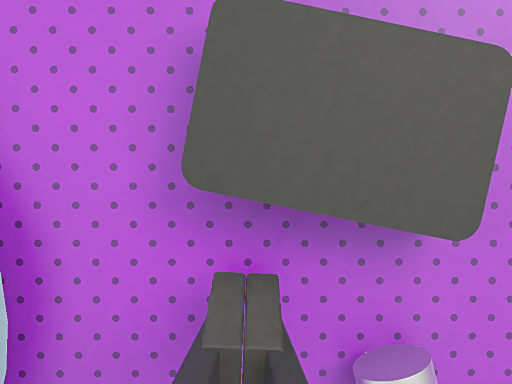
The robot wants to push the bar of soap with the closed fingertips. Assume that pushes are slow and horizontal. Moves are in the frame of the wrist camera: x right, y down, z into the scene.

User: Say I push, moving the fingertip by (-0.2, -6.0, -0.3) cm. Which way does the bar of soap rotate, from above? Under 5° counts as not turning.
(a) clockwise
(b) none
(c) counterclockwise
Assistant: a

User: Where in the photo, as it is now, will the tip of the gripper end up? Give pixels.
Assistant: (237, 102)

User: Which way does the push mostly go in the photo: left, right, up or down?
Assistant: up

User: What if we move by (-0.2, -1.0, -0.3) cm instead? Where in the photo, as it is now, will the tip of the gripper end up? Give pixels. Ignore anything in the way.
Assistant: (238, 261)

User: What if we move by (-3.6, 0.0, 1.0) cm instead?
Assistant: (141, 285)

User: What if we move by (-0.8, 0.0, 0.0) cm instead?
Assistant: (219, 291)

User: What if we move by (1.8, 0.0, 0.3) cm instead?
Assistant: (300, 289)
